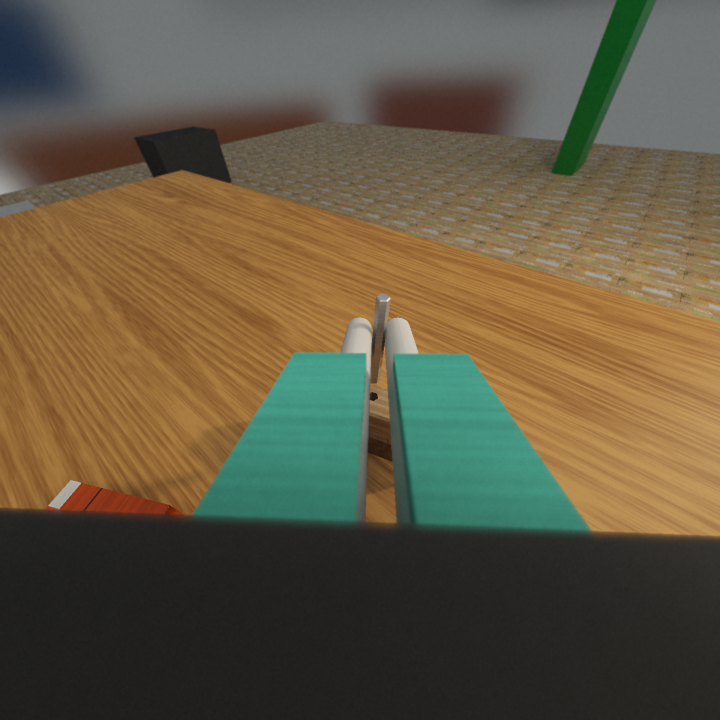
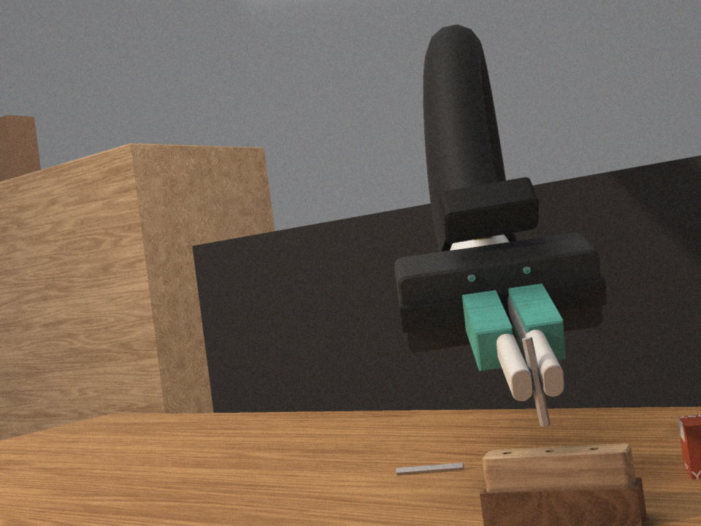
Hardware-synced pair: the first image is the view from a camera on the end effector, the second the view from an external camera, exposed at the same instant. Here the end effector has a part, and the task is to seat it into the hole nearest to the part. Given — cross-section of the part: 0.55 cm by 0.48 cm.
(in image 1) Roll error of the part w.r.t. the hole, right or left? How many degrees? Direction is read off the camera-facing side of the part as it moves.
right, 21°
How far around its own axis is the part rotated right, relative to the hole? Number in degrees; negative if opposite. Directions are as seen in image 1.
21
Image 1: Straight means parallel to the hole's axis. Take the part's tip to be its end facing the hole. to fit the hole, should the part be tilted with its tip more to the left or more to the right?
right
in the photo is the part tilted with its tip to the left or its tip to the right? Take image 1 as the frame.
left
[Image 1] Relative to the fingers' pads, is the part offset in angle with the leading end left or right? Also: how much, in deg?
left, 4°
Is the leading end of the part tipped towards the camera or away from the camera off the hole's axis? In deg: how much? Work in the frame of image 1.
towards, 2°
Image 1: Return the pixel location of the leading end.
[374, 380]
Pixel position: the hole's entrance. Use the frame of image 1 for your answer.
[372, 396]
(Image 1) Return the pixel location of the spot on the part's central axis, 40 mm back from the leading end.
[381, 312]
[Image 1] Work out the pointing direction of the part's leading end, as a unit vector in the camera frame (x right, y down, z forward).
[-0.04, 0.71, 0.71]
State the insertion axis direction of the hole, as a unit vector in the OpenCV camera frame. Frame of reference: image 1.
[0.04, 0.69, 0.73]
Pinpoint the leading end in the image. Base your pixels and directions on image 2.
[545, 425]
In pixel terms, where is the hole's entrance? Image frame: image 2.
[550, 450]
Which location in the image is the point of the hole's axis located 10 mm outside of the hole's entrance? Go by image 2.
[547, 431]
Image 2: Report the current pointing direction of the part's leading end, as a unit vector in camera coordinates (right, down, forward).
[0.21, 0.98, 0.02]
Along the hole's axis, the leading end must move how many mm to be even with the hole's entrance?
13.4 mm
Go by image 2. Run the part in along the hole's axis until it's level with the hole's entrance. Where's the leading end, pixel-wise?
[548, 451]
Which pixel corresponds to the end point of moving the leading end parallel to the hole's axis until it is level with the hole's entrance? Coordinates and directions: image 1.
[374, 396]
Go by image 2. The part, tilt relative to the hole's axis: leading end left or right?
right
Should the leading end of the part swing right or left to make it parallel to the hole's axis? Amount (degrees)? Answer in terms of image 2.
left, 4°
